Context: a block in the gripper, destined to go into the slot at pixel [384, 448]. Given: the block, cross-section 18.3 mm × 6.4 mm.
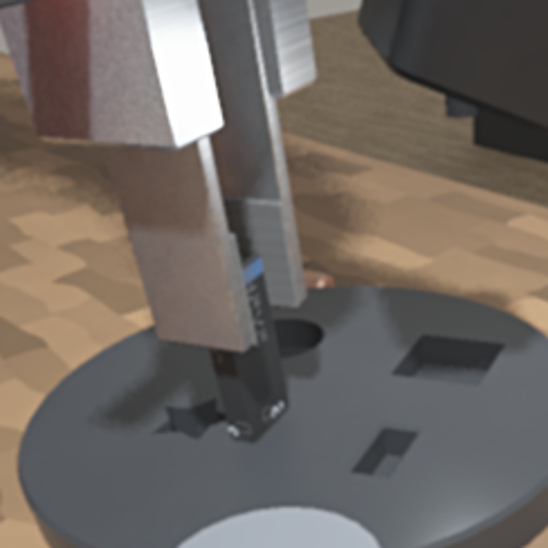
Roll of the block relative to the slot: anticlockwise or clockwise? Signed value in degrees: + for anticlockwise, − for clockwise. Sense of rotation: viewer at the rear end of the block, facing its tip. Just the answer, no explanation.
-2
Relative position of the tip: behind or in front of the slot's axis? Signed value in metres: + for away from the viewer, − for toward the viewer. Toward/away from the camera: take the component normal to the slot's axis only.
0.018
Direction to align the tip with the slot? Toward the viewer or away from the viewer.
toward
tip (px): (260, 419)
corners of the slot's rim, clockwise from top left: (383, 423), (418, 428), (386, 475), (348, 469)
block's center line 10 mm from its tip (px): (252, 383)
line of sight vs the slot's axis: 58°
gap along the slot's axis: 0.002 m
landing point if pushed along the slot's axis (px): (262, 426)
